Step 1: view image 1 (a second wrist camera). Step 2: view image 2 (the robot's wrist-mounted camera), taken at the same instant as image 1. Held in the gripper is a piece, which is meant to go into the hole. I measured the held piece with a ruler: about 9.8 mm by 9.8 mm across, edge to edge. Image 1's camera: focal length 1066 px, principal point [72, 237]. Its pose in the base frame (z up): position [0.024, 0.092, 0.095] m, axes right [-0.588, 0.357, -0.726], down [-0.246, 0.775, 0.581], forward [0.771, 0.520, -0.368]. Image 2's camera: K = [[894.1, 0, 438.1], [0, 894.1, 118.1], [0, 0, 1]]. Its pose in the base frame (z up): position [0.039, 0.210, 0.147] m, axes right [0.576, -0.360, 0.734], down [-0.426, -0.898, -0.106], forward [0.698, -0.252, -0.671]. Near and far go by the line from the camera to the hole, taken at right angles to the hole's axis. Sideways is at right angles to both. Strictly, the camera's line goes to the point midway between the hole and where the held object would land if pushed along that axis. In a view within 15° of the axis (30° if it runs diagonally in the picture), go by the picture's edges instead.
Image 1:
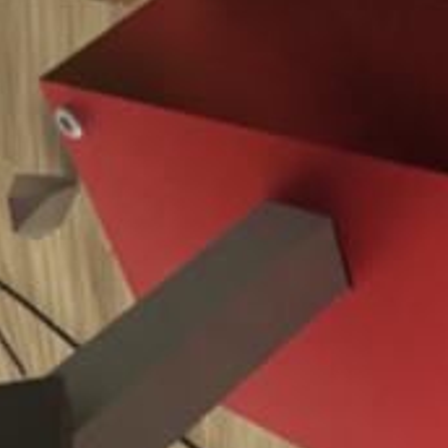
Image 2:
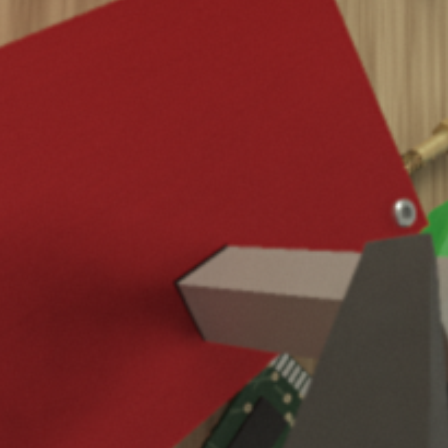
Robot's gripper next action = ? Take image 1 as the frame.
It's lined up and straight, so guide it straight in.

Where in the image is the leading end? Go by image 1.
[306, 243]

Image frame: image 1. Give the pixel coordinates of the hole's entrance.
[309, 243]

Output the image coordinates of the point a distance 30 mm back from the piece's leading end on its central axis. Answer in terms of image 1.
[116, 404]

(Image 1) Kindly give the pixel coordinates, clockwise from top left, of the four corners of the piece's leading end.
[264, 199], [330, 218], [348, 288], [284, 266]

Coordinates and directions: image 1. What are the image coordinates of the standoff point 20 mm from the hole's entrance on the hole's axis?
[189, 351]

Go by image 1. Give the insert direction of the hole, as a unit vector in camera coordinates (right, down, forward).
[0.73, -0.58, 0.37]

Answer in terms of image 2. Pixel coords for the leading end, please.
[217, 293]

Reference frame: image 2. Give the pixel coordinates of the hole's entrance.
[215, 292]

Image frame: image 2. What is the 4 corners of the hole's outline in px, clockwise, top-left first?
[172, 281], [226, 243], [254, 301], [203, 342]

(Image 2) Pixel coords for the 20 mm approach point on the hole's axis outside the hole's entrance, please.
[300, 295]

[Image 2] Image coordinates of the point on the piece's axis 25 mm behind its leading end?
[329, 305]

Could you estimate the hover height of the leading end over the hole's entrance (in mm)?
0 mm

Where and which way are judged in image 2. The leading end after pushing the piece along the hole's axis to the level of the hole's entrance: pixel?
[216, 293]

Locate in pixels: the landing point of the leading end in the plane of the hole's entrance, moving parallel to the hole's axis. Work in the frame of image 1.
[308, 241]
